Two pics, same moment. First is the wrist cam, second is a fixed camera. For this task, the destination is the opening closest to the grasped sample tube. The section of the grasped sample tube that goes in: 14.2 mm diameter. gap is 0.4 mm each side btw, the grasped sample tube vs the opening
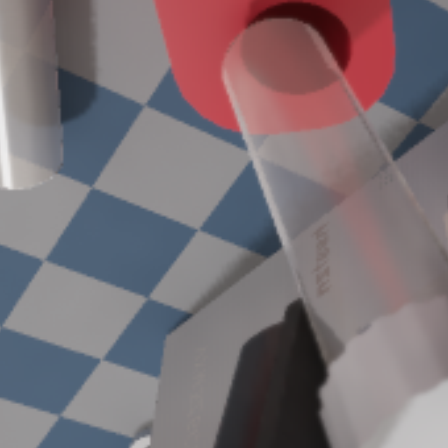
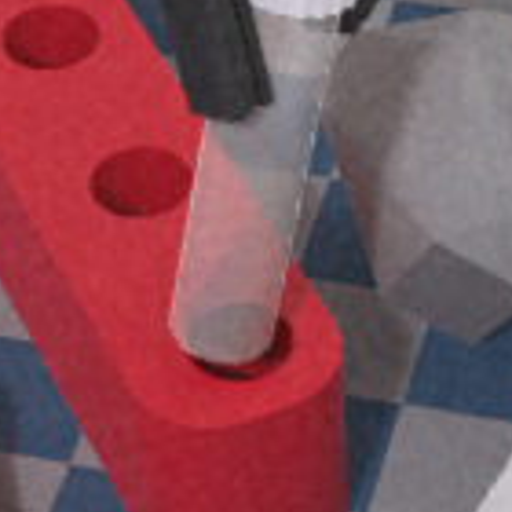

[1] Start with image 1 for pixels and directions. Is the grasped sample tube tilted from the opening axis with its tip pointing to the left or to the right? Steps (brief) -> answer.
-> Tip at (274, 62)
50 mm back along its center line: (398, 327)
If it were straight, that would be at (261, 376)
The difference has a component of 135.2 px to the right
At about 11.3 px/mm, that's 135.2 / 11.3 = 12.0 mm
Its back end leans asin(12.0 / 50) = 14° that way, so its tip points to the left
Answer: left
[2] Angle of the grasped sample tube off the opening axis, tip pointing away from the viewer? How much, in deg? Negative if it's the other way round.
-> 5
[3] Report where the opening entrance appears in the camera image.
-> (296, 49)
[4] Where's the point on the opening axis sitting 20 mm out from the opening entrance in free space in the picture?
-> (296, 141)
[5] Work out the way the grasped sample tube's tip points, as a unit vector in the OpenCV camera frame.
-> [-0.33, -0.48, 0.81]
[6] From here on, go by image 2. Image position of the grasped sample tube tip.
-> (219, 334)
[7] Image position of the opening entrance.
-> (240, 341)
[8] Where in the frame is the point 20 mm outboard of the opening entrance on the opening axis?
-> (232, 236)
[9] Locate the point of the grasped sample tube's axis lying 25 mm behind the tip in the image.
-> (248, 184)
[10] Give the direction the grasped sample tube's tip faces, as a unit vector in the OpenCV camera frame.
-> [-0.21, 0.71, 0.68]
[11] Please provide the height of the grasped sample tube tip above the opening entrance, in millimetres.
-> 2.7
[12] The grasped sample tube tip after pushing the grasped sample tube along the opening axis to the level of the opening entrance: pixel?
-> (220, 348)
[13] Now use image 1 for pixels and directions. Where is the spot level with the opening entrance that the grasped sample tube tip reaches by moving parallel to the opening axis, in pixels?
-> (274, 51)
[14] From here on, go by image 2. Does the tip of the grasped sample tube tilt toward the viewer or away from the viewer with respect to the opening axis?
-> toward
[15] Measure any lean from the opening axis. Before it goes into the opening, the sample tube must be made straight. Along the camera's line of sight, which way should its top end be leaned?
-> Toward the camera
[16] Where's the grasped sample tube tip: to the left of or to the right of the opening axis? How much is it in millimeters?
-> 2.8 mm left
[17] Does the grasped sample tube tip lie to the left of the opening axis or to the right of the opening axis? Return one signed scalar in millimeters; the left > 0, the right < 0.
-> 2.8
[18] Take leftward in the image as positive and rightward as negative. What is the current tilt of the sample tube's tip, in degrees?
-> 13°
